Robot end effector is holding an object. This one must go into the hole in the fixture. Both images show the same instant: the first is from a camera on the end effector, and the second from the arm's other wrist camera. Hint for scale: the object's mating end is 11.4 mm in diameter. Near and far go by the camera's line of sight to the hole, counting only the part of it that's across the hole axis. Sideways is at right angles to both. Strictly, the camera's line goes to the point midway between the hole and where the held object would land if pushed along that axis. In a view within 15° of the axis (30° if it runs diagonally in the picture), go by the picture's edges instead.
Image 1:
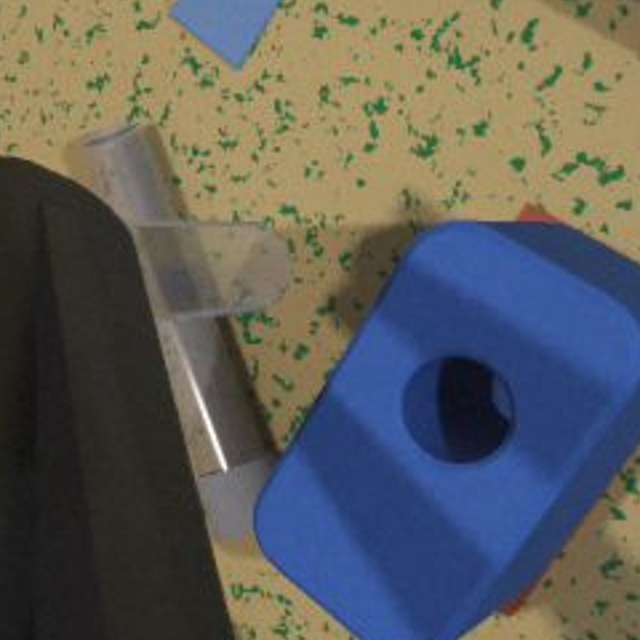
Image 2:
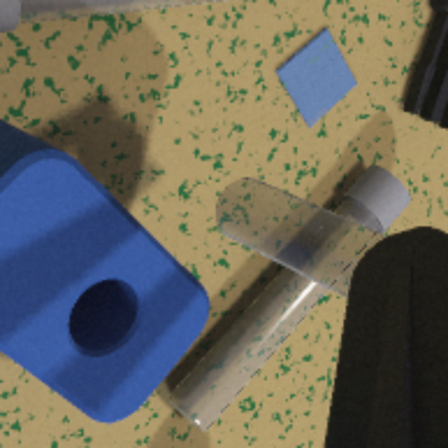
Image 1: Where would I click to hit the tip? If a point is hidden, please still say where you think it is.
(254, 266)

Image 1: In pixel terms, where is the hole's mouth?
(452, 410)

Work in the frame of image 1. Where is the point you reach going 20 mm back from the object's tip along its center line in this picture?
(167, 270)

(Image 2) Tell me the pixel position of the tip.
(239, 206)

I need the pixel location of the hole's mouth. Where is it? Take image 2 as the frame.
(106, 316)

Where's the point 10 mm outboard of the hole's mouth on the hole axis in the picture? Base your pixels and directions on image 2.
(136, 337)

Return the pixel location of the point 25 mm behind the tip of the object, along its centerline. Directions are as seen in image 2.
(328, 248)

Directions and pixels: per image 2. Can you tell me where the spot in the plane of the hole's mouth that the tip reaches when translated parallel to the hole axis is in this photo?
(223, 198)

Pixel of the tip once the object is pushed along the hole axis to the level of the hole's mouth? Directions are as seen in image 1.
(273, 265)

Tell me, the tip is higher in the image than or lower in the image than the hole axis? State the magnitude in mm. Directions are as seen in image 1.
higher, 21 mm

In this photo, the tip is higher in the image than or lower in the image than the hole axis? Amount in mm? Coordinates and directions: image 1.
higher, 21 mm

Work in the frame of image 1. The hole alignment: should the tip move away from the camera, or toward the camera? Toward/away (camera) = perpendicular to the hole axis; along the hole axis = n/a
toward
